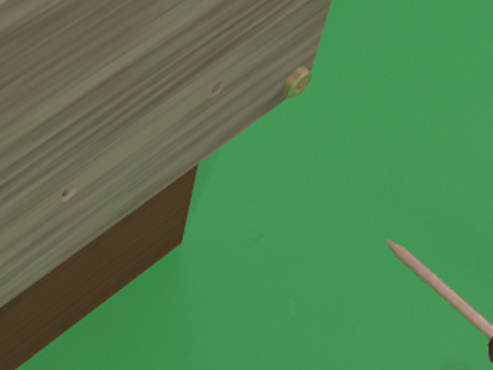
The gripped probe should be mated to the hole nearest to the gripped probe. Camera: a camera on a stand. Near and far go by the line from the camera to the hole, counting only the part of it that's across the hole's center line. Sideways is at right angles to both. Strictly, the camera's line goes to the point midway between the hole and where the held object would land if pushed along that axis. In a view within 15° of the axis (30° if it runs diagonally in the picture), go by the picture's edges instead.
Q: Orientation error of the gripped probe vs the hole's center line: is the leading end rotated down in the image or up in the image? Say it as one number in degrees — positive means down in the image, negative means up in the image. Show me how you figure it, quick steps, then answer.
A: Leading end at (385, 239)
20 mm back along its center line: (485, 328)
If it were straight, that would be at (488, 326)
The difference has a component of 3.1 px down in the image
At about 6.6 px/mm, that's 3.1 / 6.6 = 0.5 mm
Its back end leans asin(0.5 / 20) = 1° that way, so its leading end points up in the image
=> -1
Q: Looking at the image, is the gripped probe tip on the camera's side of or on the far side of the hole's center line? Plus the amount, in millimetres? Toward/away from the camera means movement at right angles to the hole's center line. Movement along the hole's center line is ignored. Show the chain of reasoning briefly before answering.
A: Leading end at (385, 239), hole at (217, 89)
Gap along the axis ≈ 38.7 mm
Pushed straight in, it lands at (212, 92)
Its miss has a component of 1.7 px towards the camera
Scale that way ≈ 2.15 px/mm
Offset = 1.7 / 2.15 = 0.8 mm
=> camera's side, 0.8 mm
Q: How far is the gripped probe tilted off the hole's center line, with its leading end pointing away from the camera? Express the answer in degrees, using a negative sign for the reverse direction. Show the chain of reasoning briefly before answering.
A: Leading end at (385, 239)
20 mm back along its center line: (485, 328)
If it were straight, that would be at (488, 326)
The difference has a component of 0.7 px towards the camera
At about 0.88 px/mm, that's 0.7 / 0.88 = 0.8 mm
Its back end leans asin(0.8 / 20) = 2° that way, so its leading end points away from the camera
=> 2
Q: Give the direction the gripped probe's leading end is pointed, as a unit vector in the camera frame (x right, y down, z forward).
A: [-0.61, -0.58, 0.54]
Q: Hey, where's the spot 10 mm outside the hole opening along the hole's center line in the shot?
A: (259, 124)
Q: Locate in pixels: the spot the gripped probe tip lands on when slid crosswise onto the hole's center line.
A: (390, 235)
